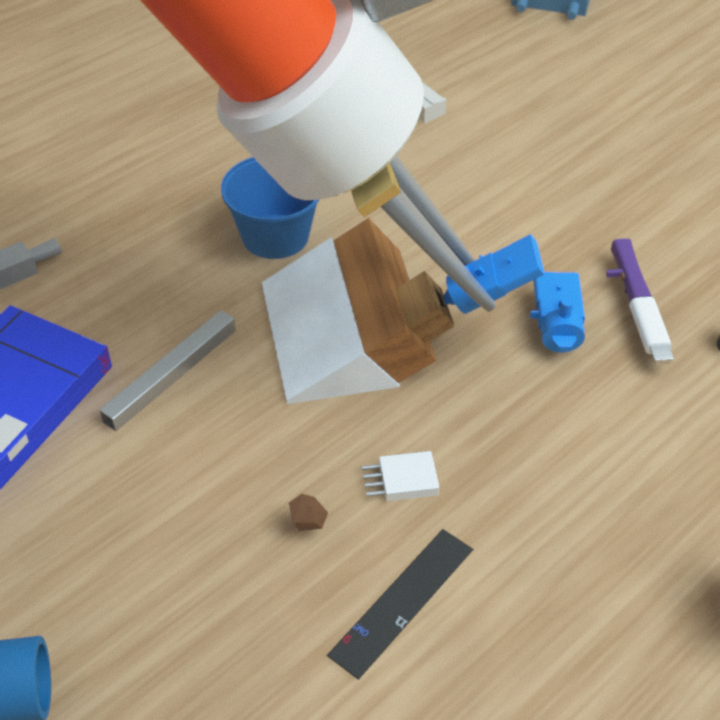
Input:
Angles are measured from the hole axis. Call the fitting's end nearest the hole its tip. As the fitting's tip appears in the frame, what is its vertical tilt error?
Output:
Tip tilted up
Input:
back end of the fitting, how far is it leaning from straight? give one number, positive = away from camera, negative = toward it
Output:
-5°
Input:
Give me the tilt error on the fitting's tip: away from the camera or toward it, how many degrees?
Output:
Away from the camera, 5°
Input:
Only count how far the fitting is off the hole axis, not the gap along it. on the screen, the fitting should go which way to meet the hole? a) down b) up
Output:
b
